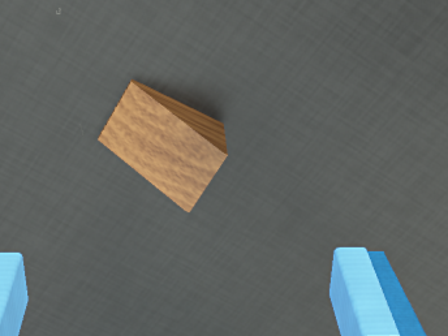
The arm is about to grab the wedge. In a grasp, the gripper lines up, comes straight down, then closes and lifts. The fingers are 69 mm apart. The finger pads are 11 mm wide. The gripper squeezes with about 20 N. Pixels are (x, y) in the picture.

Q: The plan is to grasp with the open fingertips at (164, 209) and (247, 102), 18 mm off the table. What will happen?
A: It's held firmly, and lifts cleanly.
